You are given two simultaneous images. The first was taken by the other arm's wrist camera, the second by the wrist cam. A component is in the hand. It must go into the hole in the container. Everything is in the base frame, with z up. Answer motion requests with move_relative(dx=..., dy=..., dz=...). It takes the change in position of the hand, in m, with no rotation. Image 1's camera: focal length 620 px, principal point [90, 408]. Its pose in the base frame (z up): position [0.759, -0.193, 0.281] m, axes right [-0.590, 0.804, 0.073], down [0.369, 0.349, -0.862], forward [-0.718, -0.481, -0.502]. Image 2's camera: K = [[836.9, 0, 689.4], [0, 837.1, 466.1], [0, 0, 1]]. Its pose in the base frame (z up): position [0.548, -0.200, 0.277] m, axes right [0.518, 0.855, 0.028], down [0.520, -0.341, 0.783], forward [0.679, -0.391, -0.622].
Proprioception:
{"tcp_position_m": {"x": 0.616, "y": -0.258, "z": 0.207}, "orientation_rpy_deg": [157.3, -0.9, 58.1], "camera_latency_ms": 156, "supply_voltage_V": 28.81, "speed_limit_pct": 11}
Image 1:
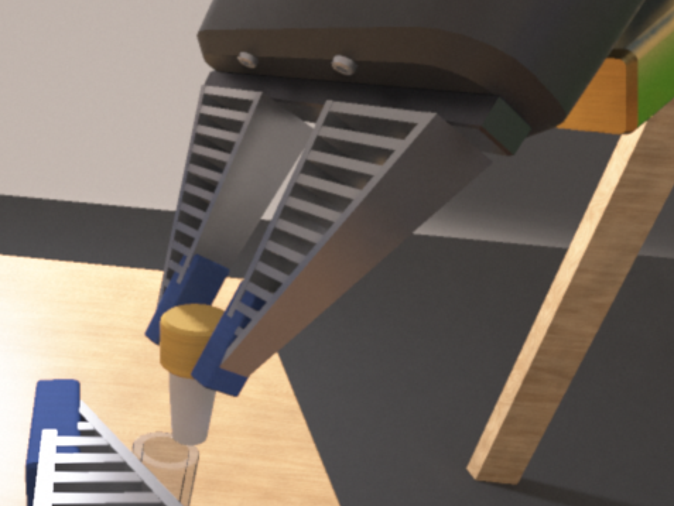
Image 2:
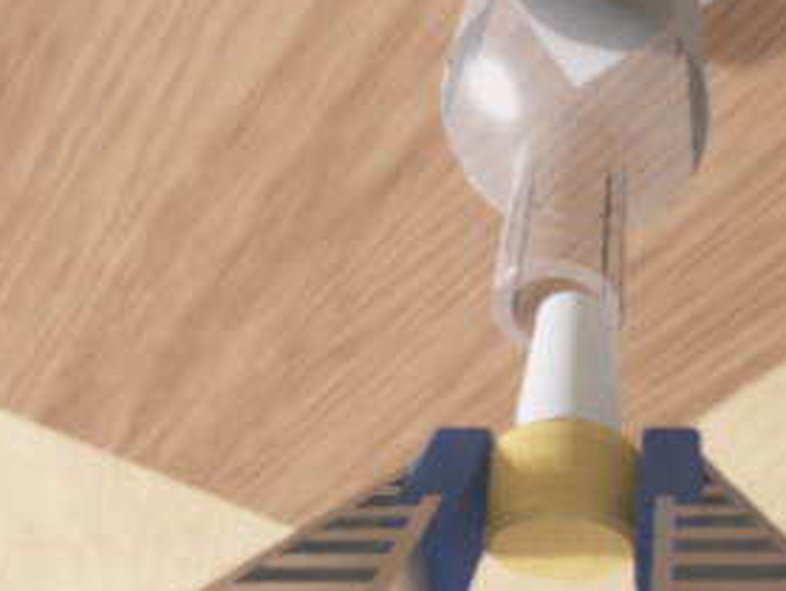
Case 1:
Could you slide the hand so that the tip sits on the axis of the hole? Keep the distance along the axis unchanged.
move_relative(dx=0.002, dy=-0.006, dz=0.000)

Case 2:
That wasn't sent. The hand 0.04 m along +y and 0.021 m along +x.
move_relative(dx=0.021, dy=0.040, dz=0.000)
